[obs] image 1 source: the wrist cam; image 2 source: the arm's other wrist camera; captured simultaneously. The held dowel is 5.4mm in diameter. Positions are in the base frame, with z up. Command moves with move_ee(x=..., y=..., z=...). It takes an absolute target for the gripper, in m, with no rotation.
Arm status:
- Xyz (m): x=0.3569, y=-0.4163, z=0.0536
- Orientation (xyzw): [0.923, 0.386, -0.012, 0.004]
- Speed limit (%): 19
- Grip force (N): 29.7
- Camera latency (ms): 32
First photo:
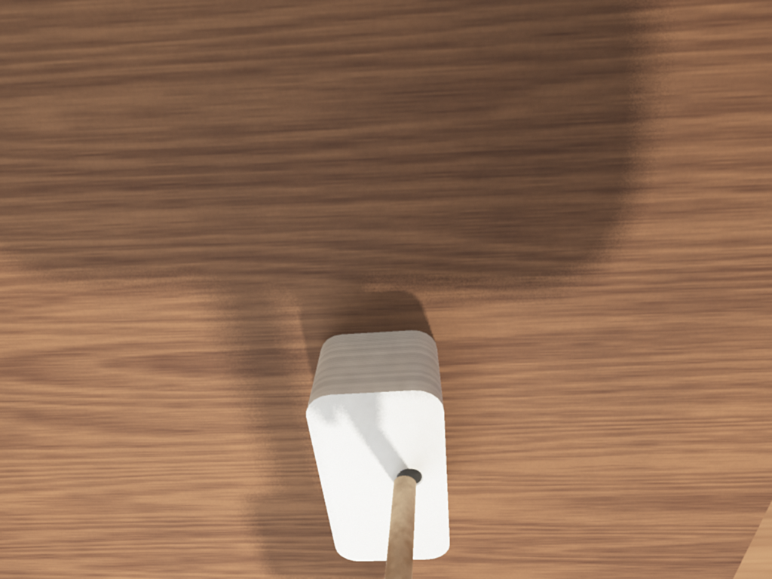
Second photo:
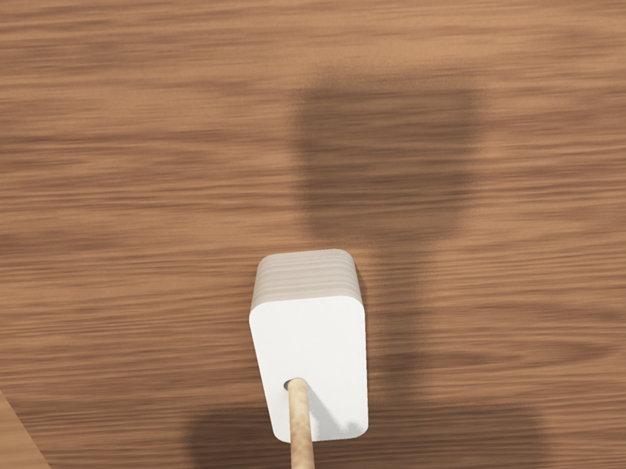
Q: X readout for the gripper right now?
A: 0.3569 m
